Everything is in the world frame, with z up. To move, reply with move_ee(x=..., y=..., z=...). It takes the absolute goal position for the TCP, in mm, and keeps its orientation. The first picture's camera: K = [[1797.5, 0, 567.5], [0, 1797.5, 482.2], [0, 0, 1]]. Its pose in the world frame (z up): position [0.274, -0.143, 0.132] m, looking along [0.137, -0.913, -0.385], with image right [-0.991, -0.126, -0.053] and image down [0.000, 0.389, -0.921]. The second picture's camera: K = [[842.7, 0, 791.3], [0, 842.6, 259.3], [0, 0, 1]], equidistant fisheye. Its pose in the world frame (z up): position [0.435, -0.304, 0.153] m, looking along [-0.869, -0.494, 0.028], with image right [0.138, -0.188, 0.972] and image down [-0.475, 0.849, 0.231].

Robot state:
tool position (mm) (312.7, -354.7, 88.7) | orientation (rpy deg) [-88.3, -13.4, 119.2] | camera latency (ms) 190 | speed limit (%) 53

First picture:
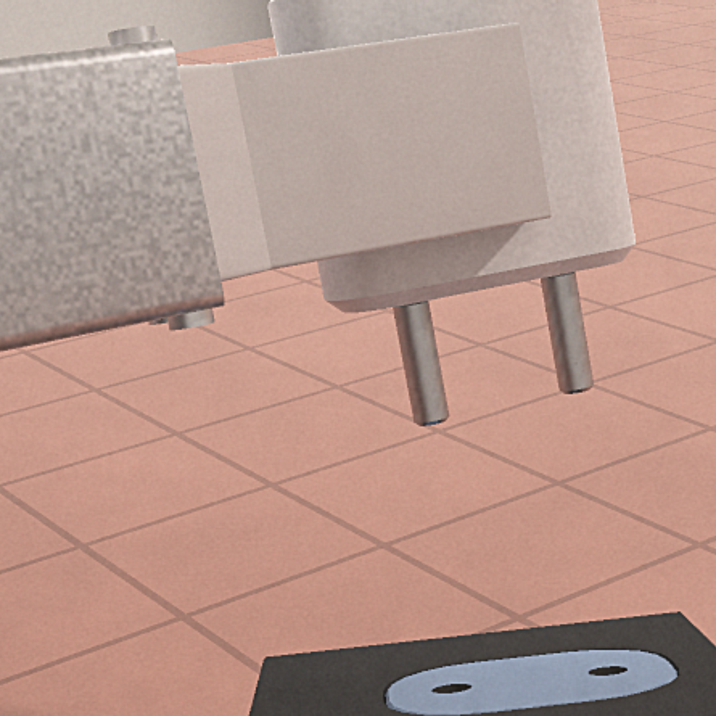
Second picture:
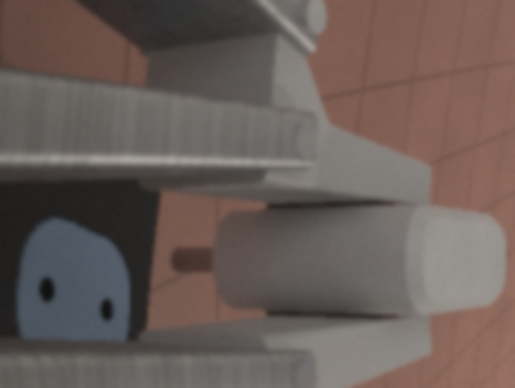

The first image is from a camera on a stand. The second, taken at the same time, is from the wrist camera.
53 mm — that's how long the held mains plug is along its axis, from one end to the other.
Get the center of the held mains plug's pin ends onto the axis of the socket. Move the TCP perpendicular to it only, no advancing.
move_ee(x=311.6, y=-348.4, z=90.6)

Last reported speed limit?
53%
